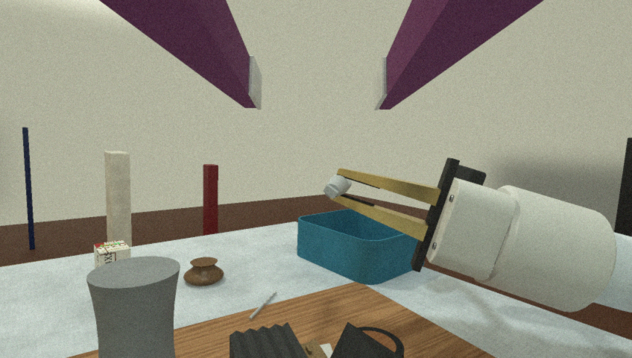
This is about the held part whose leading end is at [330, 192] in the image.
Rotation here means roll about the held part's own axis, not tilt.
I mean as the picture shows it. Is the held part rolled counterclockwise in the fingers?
no
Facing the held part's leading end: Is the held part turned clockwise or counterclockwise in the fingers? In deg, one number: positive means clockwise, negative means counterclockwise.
+18
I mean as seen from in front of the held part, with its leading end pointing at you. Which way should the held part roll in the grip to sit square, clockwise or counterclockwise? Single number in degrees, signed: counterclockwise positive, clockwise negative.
+18
